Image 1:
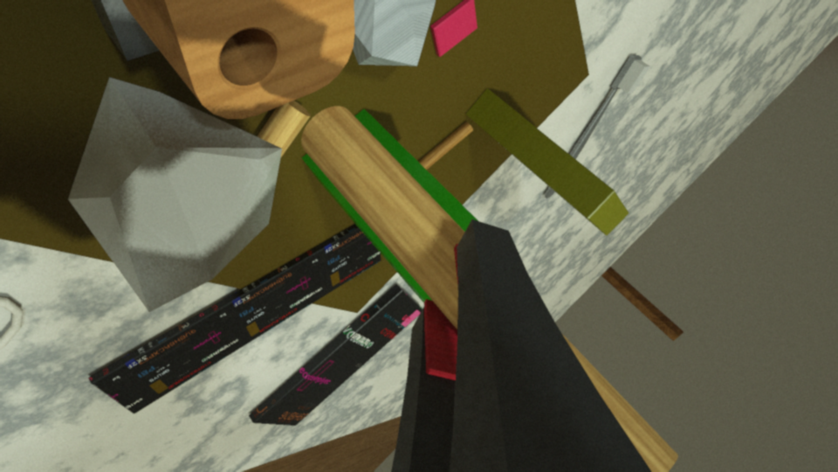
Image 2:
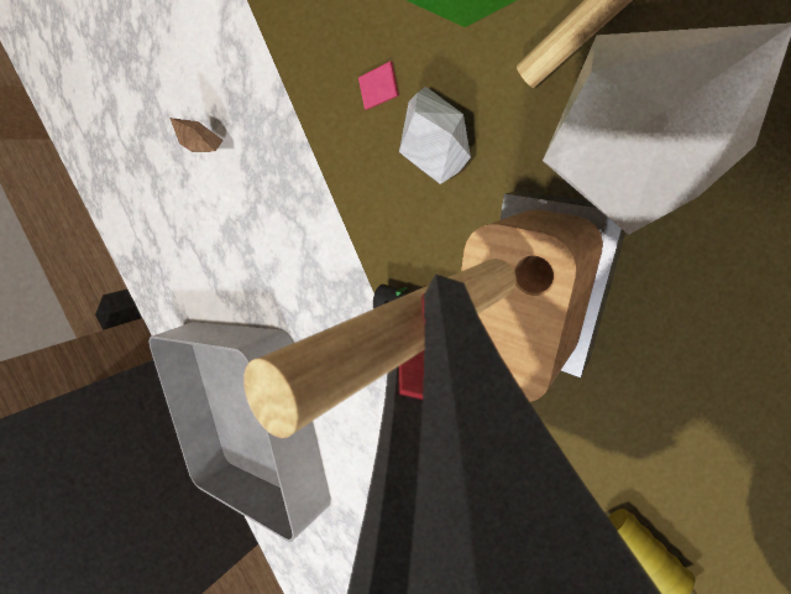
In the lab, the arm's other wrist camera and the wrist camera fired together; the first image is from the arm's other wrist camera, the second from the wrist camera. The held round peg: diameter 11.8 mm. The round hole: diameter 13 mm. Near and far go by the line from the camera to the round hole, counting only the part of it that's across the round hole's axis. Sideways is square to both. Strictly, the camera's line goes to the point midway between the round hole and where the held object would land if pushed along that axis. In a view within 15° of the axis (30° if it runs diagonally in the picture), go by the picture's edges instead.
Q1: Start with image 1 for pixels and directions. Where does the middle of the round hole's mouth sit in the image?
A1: [250, 59]

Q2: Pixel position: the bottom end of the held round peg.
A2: [327, 131]

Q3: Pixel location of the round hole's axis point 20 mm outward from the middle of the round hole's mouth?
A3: [299, 113]

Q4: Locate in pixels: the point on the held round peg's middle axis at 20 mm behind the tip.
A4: [386, 197]

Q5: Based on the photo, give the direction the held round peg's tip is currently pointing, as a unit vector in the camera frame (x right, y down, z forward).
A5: [-0.61, -0.68, 0.40]

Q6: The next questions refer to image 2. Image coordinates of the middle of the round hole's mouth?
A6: [533, 275]

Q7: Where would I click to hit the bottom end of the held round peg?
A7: [496, 278]

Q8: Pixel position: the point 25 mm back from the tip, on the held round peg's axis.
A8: [455, 300]

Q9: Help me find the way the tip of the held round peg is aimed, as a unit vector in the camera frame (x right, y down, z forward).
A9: [0.60, -0.23, 0.77]

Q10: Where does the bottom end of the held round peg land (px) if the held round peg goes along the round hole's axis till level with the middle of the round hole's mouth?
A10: [524, 261]

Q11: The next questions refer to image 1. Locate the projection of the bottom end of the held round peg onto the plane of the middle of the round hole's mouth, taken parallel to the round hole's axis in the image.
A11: [269, 69]

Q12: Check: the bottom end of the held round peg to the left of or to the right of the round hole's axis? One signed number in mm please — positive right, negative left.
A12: 1.6

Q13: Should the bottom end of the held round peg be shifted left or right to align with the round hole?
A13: left

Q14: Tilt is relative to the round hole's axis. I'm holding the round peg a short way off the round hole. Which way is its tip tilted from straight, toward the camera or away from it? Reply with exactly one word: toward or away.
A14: toward

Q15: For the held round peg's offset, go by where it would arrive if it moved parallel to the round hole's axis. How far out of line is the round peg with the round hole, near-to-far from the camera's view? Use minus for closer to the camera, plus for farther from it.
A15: +5.2 mm

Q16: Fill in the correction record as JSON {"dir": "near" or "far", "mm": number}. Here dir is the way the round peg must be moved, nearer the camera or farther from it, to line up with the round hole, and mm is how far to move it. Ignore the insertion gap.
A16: {"dir": "near", "mm": 5.2}

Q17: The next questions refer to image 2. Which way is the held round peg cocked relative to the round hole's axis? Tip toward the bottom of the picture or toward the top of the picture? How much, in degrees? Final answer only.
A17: 2.2° down

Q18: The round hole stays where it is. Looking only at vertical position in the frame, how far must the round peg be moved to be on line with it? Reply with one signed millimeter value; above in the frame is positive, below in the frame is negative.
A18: -4.2 mm
